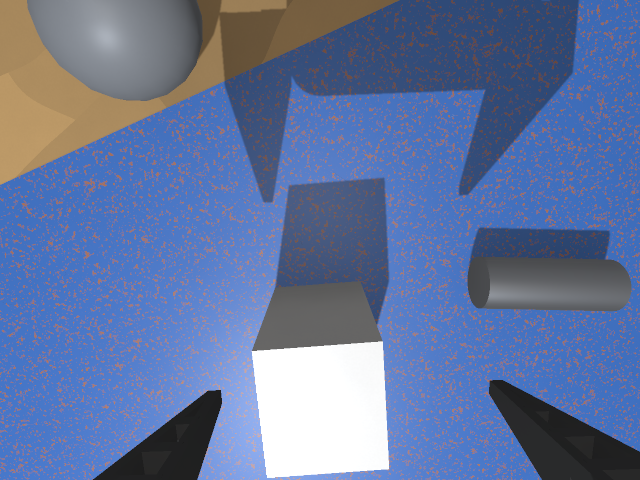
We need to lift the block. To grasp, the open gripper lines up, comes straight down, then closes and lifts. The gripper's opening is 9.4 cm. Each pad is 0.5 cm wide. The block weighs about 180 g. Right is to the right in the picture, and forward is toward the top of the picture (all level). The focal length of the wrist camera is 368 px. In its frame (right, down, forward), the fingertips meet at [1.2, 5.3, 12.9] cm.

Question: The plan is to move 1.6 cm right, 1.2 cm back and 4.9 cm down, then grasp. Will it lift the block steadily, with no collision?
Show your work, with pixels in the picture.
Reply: Open fingertips: [281, 358] and [474, 351]
Their height above the table: 3.5 cm
Way in: a finger hits the block at [259, 415].
Answer: No.

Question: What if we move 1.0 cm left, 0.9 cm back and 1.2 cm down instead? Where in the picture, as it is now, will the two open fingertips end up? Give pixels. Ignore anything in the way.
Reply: [204, 397] and [446, 388]

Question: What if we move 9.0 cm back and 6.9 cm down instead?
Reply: [260, 464] and [421, 459]

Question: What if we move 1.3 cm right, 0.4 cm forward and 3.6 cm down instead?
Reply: [271, 340] and [482, 332]
